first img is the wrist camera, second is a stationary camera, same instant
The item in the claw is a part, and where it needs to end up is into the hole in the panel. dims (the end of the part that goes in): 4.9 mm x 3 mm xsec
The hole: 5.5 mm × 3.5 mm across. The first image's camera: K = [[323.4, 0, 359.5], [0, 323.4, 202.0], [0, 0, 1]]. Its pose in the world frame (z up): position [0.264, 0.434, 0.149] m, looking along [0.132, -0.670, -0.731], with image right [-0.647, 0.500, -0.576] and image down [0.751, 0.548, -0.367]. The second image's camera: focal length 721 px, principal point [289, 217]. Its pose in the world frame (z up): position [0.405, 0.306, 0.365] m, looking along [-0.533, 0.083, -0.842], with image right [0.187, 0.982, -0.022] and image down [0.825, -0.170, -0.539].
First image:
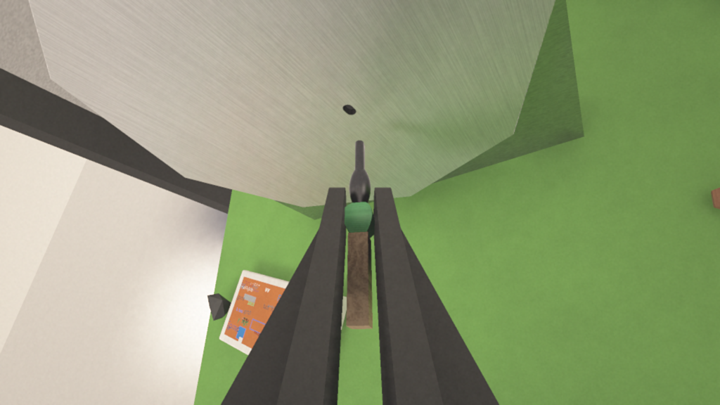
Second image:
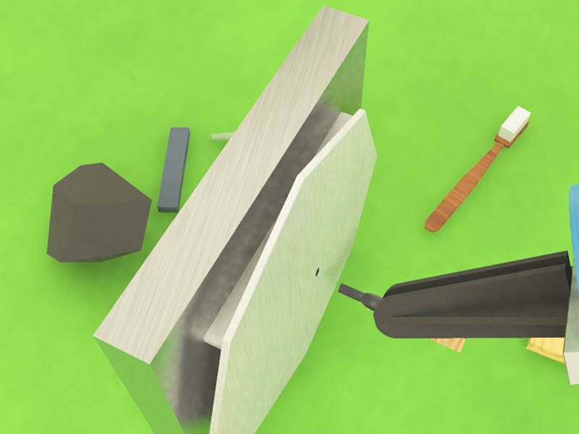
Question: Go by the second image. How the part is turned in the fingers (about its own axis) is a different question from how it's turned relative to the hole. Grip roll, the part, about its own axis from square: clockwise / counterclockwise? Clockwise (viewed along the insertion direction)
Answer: counterclockwise
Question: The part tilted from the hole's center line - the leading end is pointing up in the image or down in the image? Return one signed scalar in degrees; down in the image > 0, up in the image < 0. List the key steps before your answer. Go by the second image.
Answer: Leading end at [339, 287]
50 mm back along its center line: [445, 333]
If it were straight, that would be at [445, 333]
The difference has a component of 0.0 px down in the image
At about 2.33 px/mm, that's 0.0 / 2.33 = 0.0 mm
Its back end leans asin(0.0 / 50) = 0° that way
=> 0
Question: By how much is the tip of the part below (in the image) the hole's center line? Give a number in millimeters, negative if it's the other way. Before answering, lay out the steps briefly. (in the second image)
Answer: Leading end at [339, 287], hole at [317, 272]
Gap along the axis ≈ 11.1 mm
Pushed straight in, it lands at [317, 277]
Its miss has a component of 5.3 px down in the image
Scale that way ≈ 2.23 px/mm
Offset = 5.3 / 2.23 = 2.4 mm
=> 2.4
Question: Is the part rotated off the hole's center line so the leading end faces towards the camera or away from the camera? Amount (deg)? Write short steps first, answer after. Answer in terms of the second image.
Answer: If it were straight, the part would be seen about 81° from end-on
It's seen about 81° from end-on
Its back end leans 81 - 81 = 0°
=> 0 degrees
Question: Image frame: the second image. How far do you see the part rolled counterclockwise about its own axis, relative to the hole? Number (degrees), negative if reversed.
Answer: -26
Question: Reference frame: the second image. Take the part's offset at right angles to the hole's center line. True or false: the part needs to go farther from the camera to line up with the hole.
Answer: False
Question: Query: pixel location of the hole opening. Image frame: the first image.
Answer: [349, 109]
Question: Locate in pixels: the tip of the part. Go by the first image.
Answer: [359, 144]
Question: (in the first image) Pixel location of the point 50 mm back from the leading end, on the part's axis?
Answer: [359, 294]
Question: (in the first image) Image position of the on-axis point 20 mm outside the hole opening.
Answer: [348, 158]
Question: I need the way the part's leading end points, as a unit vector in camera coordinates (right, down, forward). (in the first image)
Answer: [0.00, -0.89, 0.45]
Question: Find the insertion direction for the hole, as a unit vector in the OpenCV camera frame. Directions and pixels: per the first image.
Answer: [0.00, -0.89, 0.45]
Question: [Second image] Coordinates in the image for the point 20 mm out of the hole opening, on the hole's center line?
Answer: [358, 289]
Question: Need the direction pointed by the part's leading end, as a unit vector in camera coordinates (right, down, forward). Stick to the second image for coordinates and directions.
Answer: [-0.89, -0.37, 0.26]
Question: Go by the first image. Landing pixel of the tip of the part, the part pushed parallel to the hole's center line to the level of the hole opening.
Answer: [359, 119]
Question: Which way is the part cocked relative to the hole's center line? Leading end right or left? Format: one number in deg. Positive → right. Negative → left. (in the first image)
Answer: 0
